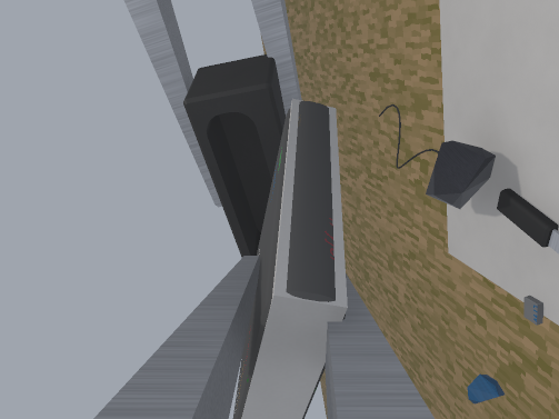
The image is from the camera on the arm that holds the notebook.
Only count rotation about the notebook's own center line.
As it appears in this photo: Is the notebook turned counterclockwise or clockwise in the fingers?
Clockwise
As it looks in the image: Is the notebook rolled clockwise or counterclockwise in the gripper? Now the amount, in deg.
Clockwise, 12.5°
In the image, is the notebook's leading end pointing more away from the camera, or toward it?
Away
